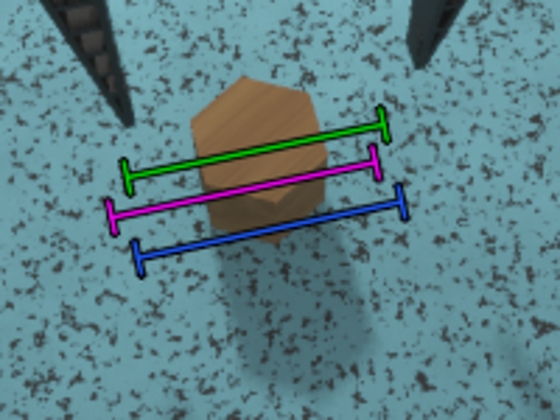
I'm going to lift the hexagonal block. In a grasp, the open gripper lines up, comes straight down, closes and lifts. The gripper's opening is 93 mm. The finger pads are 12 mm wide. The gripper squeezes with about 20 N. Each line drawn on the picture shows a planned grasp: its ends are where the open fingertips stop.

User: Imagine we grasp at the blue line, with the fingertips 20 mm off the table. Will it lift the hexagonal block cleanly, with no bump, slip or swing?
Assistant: No
